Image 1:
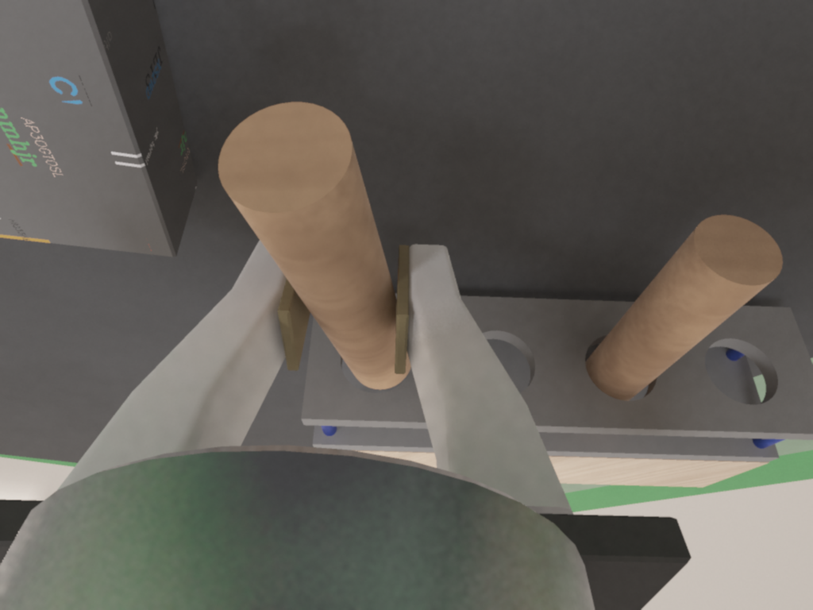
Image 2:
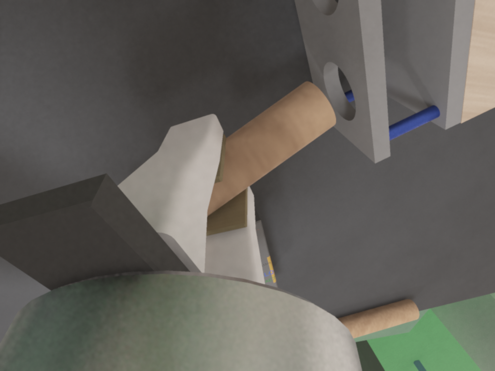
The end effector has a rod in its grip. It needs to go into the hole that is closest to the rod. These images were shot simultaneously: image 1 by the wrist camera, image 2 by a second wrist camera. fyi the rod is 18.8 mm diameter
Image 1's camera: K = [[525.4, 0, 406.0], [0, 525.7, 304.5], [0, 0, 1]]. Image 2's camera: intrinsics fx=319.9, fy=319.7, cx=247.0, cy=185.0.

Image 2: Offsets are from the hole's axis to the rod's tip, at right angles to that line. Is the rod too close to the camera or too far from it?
Too close
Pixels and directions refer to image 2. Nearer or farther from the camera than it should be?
nearer
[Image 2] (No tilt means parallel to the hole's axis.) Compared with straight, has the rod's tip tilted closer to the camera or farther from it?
Farther from the camera.
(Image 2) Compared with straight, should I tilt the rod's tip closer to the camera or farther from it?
Closer to the camera.
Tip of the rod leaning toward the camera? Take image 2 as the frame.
No
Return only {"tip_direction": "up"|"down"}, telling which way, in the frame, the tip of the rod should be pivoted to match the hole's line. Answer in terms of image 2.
{"tip_direction": "down"}
